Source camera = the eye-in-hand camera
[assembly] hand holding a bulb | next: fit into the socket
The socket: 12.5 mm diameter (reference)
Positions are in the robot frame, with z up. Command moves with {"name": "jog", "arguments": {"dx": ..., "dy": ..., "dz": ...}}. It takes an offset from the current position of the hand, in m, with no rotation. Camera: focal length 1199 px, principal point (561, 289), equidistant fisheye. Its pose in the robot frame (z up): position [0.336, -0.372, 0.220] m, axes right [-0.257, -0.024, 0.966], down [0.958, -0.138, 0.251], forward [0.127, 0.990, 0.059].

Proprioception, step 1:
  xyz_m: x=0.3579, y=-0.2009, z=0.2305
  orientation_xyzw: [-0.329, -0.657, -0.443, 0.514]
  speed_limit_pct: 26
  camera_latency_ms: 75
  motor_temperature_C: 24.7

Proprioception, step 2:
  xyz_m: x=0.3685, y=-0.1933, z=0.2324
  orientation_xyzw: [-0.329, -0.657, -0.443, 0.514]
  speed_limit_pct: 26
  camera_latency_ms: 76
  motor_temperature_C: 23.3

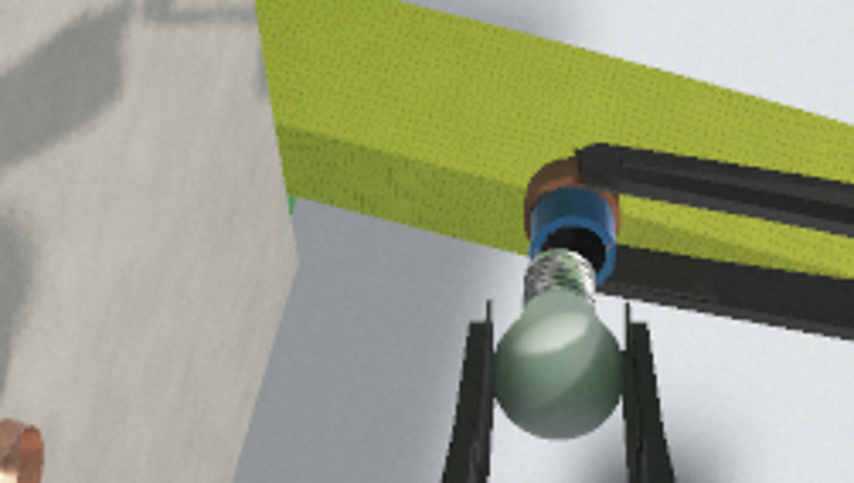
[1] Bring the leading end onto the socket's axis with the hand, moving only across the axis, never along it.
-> {"name": "jog", "arguments": {"dx": 0.0075, "dy": 0.0035, "dz": 0.0047}}
